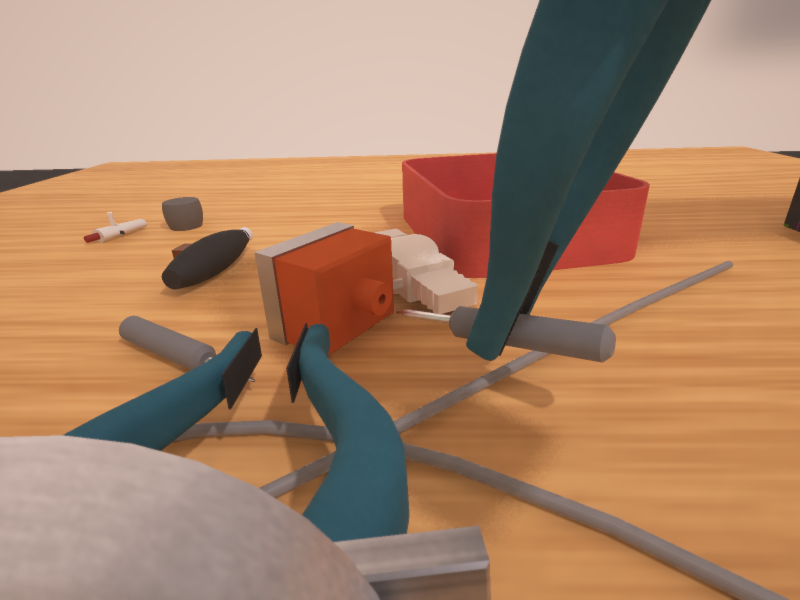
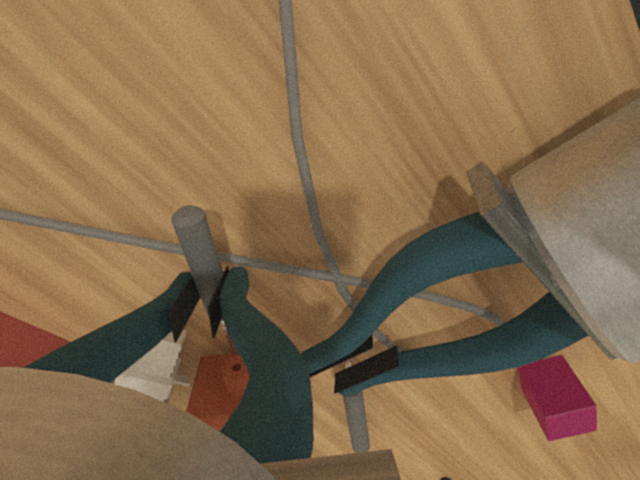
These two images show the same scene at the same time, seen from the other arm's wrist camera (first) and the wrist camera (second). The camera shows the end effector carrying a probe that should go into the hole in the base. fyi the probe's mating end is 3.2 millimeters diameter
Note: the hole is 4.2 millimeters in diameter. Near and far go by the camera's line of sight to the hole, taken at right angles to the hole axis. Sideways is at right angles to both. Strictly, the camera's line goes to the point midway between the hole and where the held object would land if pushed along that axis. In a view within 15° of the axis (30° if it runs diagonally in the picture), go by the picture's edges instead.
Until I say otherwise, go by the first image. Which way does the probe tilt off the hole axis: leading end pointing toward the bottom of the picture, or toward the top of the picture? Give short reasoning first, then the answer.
Leading end at [396, 312]
50 mm back along its center line: [527, 332]
If it were straight, that would be at [527, 353]
The difference has a component of 20.0 px toward the top of the picture
At about 3.3 px/mm, that's 20.0 / 3.3 = 6.1 mm
Its tail end leans asin(6.1 / 50) = 7° that way, so its leading end points toward the bottom of the picture
Answer: down

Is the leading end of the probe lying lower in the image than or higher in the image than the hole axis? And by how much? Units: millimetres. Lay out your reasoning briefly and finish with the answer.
Leading end at [396, 312], hole at [382, 299]
Gap along the axis ≈ 6.2 mm
Pushed straight in, it lands at [382, 307]
Its miss has a component of 7.9 px toward the bottom of the picture
Scale that way ≈ 2.7 px/mm
Offset = 7.9 / 2.7 = 2.9 mm
Answer: lower, 2.9 mm

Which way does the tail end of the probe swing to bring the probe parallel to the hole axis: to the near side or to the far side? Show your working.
If it were straight, the probe would be seen about 58° from end-on
It's seen about 53° from end-on
Its tail end leans 58 - 53 = 5° to the near side, so its leading end points to the far side
Answer: far side

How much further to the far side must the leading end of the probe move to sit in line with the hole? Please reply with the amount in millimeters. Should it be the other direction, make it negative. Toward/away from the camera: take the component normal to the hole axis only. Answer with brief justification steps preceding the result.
The first image: leading end at [396, 312], hole at [382, 299]
The second image: leading end at [234, 350], hole at [236, 367]
Let g be the gap along the axis, d the offset away from the first image's camera, and s the offset downward in the first image
s ≈ 2.9 mm
In the first image it looks 6.2 mm out along the axis: 0.82 g + 0.57 d - 0.01 s = 6.2
In the second image it looks 1.1 mm across the axis (right is positive): -0.62 d + 0.79 s = 1.1
Solving: g = 6.3 mm, d = 1.9 mm
Answer: -1.9
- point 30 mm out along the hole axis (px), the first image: [453, 320]
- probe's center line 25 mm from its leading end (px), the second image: [221, 313]
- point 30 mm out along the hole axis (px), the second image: [222, 314]
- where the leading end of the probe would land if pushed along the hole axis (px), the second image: [237, 360]

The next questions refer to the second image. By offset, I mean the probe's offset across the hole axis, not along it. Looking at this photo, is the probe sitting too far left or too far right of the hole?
It's sitting too far right.
